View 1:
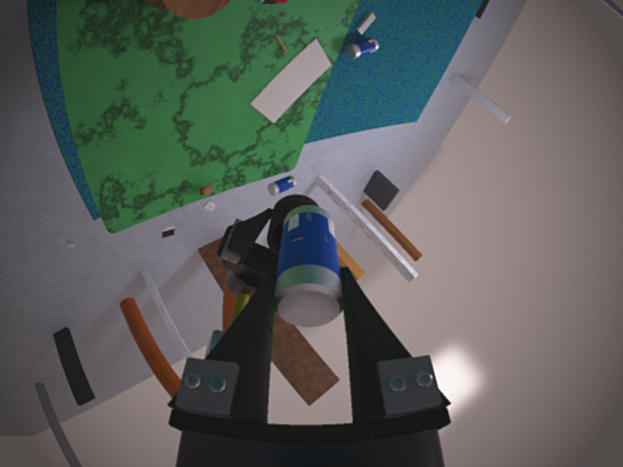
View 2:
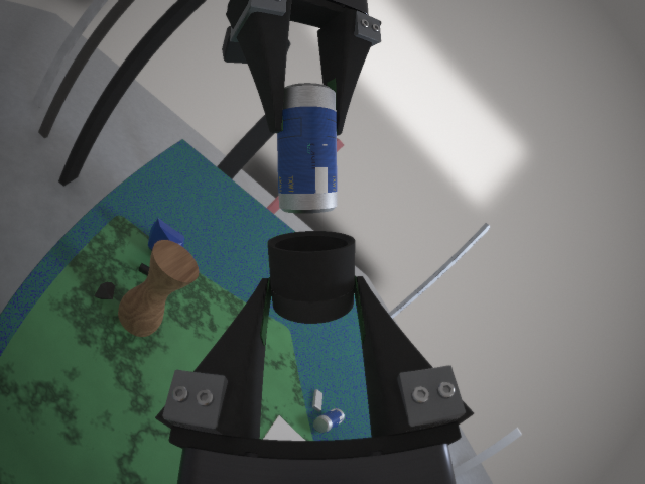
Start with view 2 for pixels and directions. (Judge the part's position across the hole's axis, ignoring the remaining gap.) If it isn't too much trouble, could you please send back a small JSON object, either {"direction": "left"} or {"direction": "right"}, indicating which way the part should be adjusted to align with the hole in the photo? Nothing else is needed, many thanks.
{"direction": "right"}
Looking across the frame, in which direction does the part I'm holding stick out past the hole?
To the left.
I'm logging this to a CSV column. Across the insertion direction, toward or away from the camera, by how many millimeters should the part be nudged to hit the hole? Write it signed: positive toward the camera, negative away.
23
